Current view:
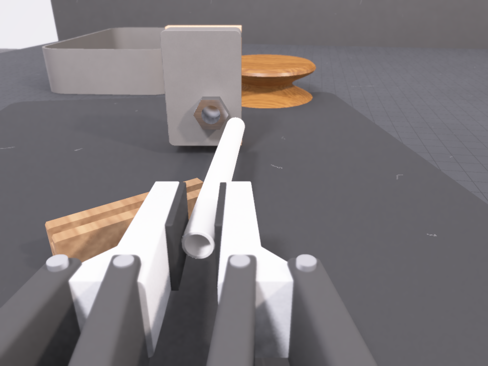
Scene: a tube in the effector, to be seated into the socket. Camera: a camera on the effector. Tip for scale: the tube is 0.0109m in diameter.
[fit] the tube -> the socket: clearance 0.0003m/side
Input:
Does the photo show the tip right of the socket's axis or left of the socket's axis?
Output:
Right
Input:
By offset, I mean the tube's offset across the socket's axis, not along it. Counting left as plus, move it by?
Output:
15.7 mm
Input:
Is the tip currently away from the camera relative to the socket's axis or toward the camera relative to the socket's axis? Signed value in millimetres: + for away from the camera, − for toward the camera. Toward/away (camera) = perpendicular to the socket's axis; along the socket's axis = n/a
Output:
2.5
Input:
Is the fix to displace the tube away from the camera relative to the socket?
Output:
No
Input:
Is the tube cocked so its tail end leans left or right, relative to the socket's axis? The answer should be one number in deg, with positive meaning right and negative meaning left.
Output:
-5
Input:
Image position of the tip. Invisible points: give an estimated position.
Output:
[235, 126]
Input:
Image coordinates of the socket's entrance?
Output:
[210, 114]
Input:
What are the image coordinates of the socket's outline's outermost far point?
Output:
[209, 123]
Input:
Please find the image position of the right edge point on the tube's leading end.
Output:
[244, 128]
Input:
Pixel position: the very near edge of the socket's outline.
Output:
[212, 105]
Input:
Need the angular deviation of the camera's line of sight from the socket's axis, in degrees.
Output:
17°
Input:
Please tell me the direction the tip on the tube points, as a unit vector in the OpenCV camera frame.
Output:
[0.08, -0.44, 0.90]
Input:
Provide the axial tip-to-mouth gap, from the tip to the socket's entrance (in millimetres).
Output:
6.5 mm
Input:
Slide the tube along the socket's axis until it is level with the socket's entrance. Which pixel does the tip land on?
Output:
[235, 123]
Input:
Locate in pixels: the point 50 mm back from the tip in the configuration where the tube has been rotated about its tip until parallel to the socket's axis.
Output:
[233, 158]
